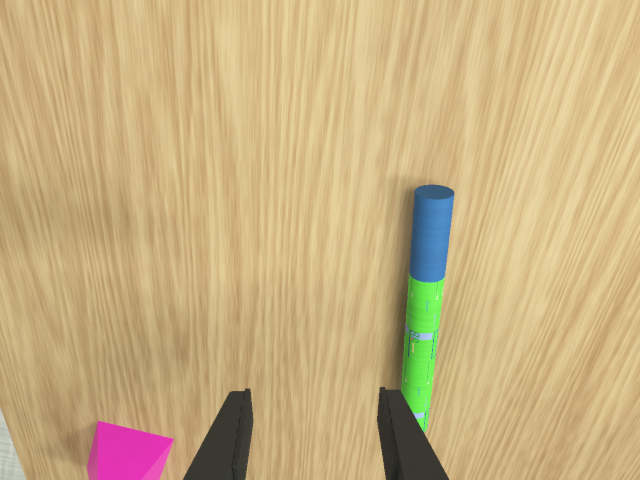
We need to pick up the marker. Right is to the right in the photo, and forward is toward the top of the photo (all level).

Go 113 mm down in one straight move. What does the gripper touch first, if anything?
The table
